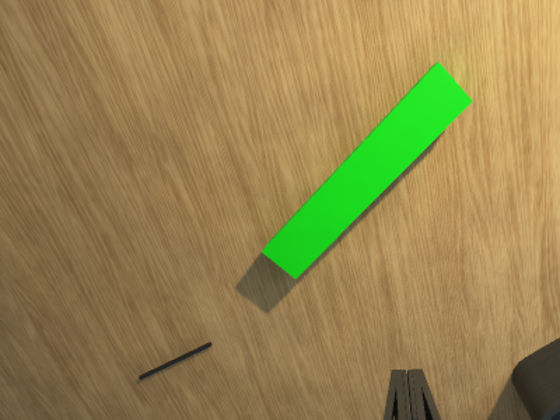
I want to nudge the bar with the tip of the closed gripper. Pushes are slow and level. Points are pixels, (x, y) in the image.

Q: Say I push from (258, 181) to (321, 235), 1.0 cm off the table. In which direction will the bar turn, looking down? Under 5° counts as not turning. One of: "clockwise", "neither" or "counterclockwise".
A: counterclockwise
